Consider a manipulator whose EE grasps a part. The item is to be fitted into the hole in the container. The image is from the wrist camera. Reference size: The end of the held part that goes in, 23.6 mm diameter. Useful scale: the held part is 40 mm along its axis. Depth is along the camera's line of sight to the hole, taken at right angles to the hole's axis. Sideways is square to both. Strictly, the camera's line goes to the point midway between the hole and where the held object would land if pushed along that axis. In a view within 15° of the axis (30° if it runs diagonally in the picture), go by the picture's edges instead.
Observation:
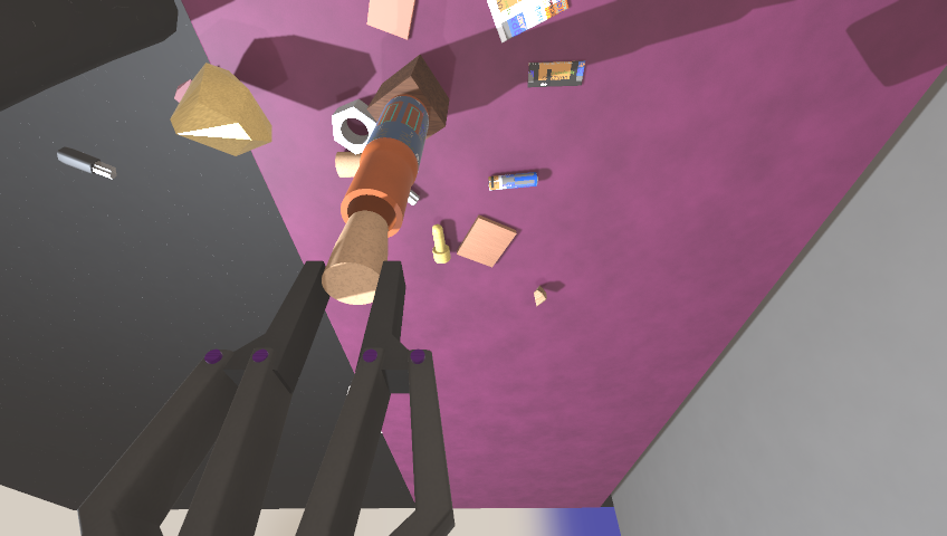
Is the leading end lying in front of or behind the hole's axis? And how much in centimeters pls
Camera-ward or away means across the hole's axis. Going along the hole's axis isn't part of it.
Behind, 0.19 cm

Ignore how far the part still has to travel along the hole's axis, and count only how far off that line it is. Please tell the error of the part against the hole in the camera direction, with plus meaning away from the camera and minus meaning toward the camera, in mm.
+1.9 mm

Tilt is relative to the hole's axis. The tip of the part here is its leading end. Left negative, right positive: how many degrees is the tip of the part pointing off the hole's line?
-3°

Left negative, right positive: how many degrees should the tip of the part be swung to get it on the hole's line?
3°

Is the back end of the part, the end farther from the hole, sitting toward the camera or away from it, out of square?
Toward the camera

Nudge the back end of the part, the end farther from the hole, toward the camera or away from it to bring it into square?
Away from it

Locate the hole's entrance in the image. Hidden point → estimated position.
(372, 215)

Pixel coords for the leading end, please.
(368, 227)

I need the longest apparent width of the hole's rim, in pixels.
50 px

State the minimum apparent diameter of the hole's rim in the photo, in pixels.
38 px

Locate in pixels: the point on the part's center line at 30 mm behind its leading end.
(357, 268)

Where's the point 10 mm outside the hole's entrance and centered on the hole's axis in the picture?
(367, 227)

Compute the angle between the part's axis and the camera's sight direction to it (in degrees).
38 degrees

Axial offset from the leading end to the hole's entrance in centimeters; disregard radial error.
0.75 cm

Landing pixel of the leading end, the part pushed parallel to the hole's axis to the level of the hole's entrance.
(371, 218)

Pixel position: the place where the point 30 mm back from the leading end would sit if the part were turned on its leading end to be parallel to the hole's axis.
(353, 268)

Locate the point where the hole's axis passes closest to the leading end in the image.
(368, 224)
